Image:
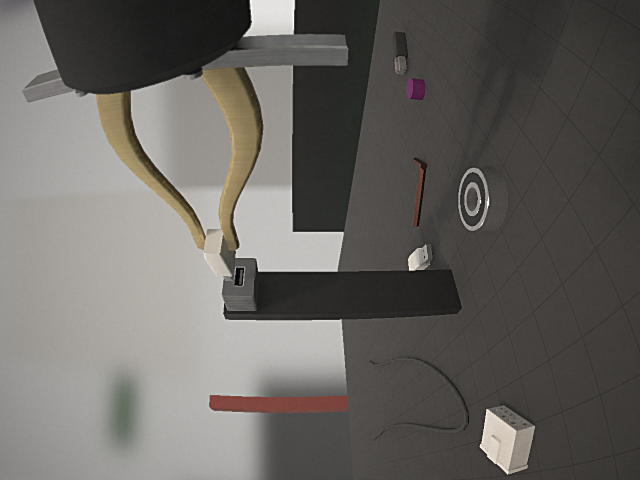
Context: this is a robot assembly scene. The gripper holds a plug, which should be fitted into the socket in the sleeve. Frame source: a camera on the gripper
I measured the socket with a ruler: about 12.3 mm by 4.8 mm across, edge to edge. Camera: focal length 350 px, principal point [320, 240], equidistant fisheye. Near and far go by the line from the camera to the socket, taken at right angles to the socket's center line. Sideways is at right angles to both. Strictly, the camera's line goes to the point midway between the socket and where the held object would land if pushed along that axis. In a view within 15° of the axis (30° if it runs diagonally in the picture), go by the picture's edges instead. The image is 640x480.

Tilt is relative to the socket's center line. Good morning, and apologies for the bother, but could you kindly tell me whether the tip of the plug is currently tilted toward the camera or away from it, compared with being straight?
Away
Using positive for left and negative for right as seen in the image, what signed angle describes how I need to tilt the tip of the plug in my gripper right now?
5°
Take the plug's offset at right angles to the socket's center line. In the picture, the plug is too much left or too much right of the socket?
Too much left
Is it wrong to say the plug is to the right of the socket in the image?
Yes
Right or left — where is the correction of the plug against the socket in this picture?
Right
